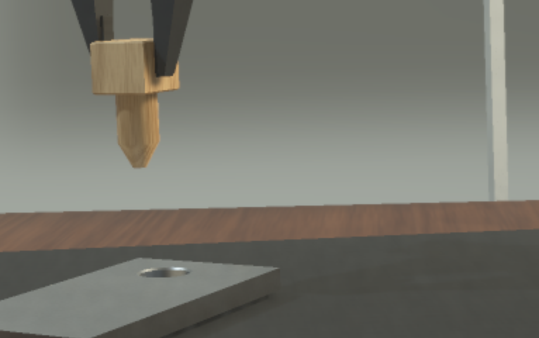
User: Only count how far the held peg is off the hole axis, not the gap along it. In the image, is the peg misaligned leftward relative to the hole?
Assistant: Yes
